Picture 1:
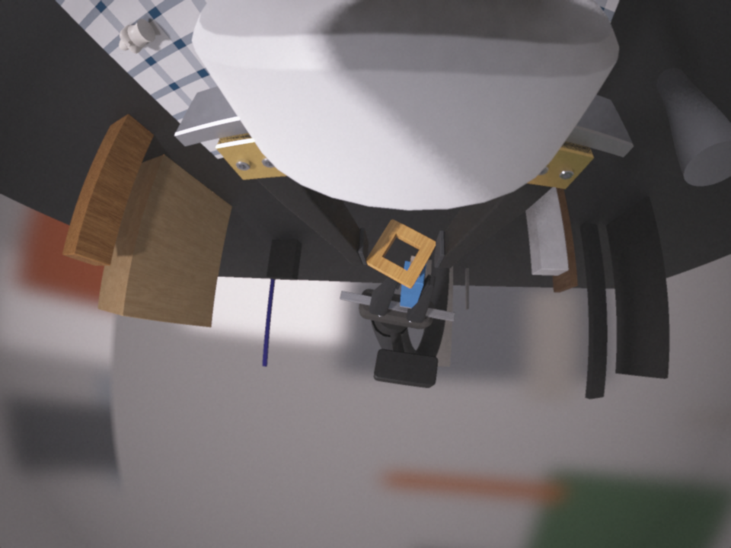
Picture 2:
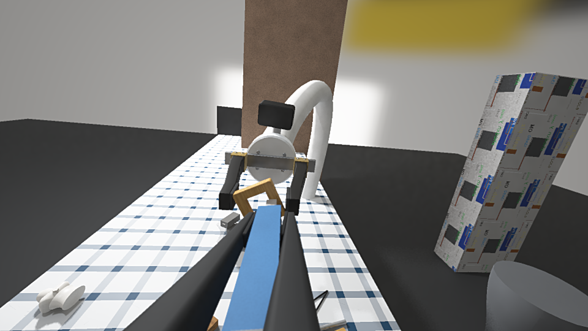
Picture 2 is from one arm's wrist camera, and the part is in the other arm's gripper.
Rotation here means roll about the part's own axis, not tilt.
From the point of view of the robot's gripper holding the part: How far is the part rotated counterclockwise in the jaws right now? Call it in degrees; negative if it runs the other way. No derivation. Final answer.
-28
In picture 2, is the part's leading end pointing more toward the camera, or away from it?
toward
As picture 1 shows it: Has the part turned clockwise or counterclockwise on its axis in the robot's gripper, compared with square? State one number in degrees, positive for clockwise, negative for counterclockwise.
28
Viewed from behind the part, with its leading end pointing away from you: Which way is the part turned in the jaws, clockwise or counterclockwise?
clockwise
